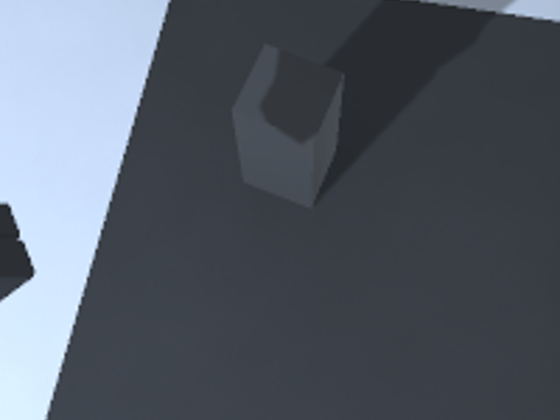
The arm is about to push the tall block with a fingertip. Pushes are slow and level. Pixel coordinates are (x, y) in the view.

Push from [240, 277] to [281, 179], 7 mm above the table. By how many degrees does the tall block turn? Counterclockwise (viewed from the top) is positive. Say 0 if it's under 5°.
0
